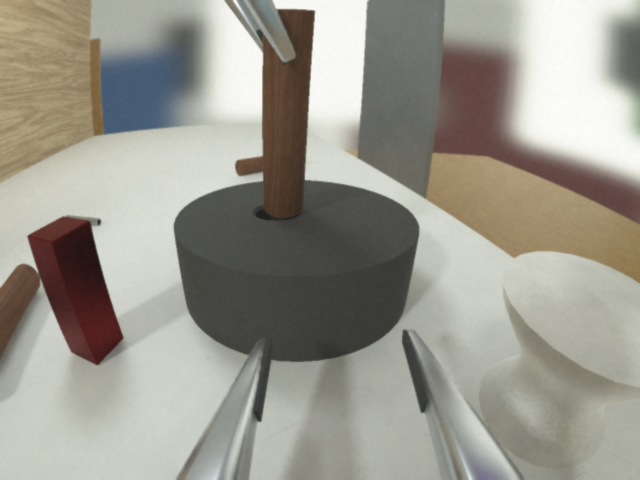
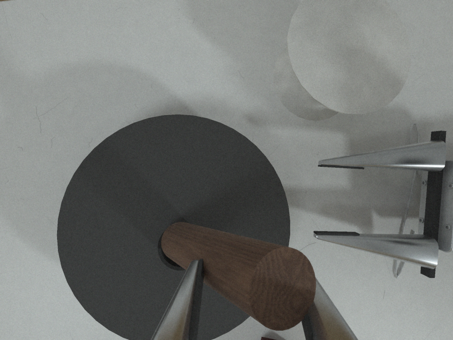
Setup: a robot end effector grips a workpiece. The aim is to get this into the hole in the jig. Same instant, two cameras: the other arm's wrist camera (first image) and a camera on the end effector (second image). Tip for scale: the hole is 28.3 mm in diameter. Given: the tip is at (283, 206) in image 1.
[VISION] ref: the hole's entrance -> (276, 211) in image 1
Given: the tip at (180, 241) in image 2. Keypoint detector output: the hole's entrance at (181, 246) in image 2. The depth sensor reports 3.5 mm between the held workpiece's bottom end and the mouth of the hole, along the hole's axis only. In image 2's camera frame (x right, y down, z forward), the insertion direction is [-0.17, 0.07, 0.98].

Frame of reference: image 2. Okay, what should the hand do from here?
Swing the workpiece's tail end 15 degrees to the left, pivoting on its tip. Shift the workpiece 1 mm to the right and 4 mm toward the bottom of the picture. Then slide it straight in.
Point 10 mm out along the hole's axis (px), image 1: (276, 197)
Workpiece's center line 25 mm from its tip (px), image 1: (284, 172)
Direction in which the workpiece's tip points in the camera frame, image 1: [-0.07, 0.76, 0.65]
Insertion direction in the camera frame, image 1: [-0.04, 0.90, 0.43]
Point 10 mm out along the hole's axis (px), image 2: (181, 249)
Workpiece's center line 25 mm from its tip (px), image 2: (191, 246)
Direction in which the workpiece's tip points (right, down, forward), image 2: [-0.42, 0.09, 0.90]
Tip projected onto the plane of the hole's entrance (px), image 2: (180, 240)
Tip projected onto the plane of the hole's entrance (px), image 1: (283, 211)
